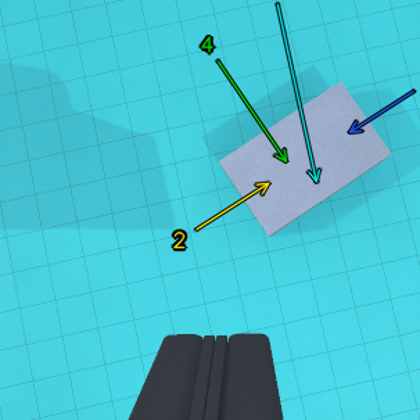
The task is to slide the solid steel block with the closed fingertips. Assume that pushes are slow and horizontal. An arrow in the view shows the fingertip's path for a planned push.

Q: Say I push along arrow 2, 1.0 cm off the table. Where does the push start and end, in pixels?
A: From [196, 229] to [268, 183]

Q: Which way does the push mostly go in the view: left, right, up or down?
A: right

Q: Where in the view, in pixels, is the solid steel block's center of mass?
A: [303, 162]

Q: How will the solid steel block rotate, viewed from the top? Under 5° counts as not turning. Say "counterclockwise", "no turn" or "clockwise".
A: no turn
